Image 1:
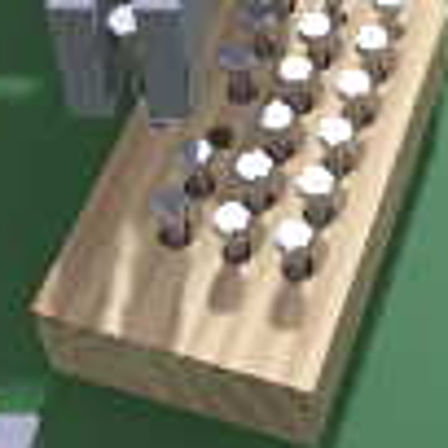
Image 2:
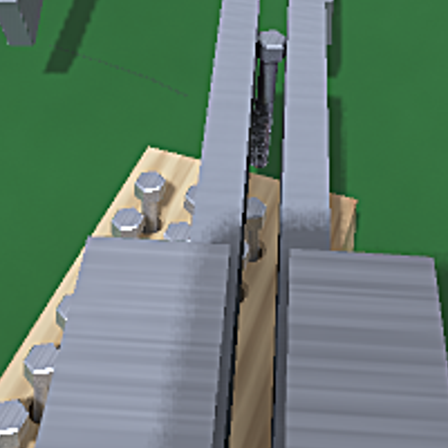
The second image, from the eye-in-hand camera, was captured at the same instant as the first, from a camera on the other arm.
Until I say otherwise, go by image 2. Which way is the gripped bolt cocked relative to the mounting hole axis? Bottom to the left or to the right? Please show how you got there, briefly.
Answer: Bottom at (258, 162)
20 mm back along its center line: (270, 51)
If it were straight, that would be at (263, 52)
The difference has a component of 7.0 px to the right
At about 6.42 px/mm, that's 7.0 / 6.42 = 1.1 mm
Its top leans asin(1.1 / 20) = 3° that way, so its bottom points to the left
=> left
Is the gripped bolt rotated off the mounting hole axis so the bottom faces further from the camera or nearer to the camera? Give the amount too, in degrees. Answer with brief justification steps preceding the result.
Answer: If it were straight, the gripped bolt would be seen about 51° from end-on
It's seen about 53° from end-on
Its top leans 53 - 51 = 2° further from the camera, so its bottom points nearer to the camera
=> nearer, 2°
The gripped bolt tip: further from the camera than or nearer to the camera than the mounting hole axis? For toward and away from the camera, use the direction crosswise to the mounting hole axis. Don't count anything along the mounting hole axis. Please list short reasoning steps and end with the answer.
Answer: Image 2: bottom at (258, 162), mounting hole at (212, 337)
Image 1: bottom at (157, 124), mounting hole at (221, 135)
Let g be the gap along the axis, d the offset away from image 2's camera, and s the offset to the right in image 2
s ≈ 6.1 mm
In image 2 it looks 23.9 mm out along the axis: 0.68 g + 0.73 d - 0.02 s = 23.9
In image 1 it looks 2.8 mm out along the axis: 0.6 g - 0.79 d + 0.14 s = 2.8
Solving: g = 20.9 mm, d = 13.4 mm
=> further
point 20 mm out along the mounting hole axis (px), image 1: (209, 51)
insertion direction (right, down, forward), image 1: [0.05, 0.64, 0.76]
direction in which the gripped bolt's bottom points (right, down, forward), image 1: [0.10, 0.62, 0.78]
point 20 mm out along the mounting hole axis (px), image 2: (215, 228)
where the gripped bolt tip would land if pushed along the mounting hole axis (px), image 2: (253, 269)
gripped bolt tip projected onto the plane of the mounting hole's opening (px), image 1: (174, 209)
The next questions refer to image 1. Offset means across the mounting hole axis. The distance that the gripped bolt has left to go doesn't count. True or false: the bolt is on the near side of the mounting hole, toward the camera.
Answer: True
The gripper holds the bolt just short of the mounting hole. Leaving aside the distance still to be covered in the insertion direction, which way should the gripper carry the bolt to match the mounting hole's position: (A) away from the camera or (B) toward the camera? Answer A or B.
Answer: A
